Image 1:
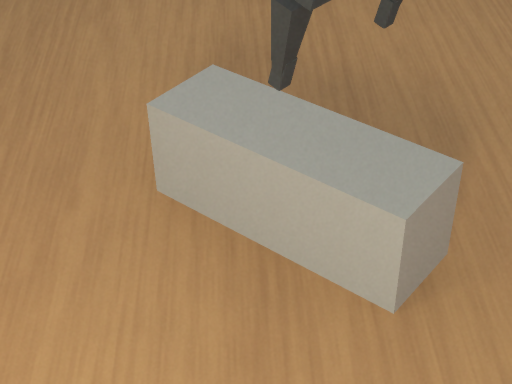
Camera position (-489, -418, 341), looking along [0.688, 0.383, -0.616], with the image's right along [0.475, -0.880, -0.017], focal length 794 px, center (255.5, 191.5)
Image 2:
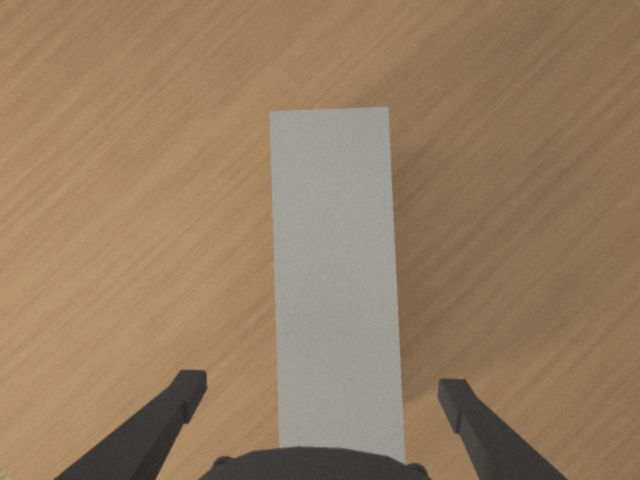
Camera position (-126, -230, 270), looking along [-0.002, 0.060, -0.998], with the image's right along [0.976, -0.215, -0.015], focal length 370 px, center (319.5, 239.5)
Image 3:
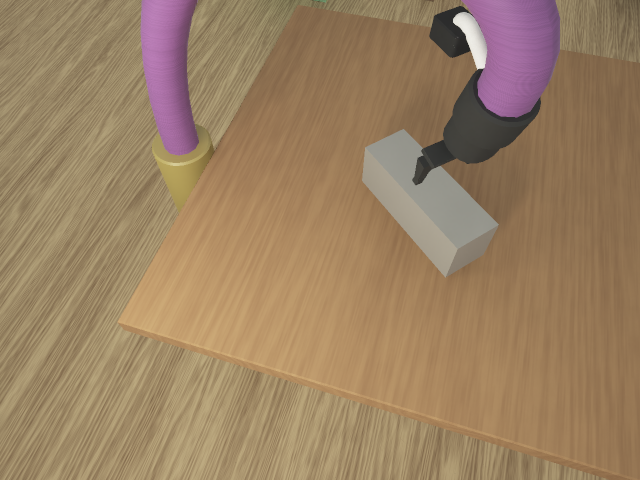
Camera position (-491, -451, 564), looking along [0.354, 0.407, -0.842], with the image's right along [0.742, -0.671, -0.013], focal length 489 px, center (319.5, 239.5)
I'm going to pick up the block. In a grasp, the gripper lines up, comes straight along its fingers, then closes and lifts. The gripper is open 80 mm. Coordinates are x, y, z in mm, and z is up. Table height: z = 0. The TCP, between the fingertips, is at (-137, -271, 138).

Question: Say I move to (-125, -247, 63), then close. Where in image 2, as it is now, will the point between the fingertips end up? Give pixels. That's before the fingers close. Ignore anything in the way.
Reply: (333, 290)

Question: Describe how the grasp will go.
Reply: It's held firmly, and lifts cleanly.

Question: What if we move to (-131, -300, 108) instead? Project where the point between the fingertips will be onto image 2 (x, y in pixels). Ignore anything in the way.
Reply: (349, 424)

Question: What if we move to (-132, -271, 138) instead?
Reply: (333, 381)

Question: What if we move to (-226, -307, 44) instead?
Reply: (190, 422)

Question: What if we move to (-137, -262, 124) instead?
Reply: (316, 346)

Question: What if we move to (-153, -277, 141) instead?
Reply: (279, 415)

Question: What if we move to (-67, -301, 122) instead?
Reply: (514, 408)

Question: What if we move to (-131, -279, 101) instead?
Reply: (338, 370)

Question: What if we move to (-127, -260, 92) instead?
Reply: (337, 324)
